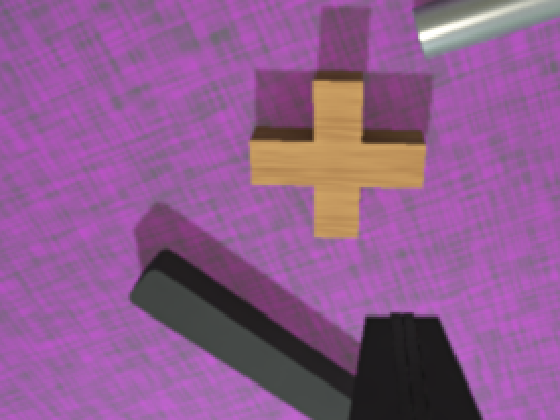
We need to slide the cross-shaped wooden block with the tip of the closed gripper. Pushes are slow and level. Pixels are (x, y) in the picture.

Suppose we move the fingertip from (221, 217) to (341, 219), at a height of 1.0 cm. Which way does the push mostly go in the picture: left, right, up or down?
right

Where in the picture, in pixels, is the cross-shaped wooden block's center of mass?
(338, 156)

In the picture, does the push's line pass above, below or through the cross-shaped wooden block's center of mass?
Below it

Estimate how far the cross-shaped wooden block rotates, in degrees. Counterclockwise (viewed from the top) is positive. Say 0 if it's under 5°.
26
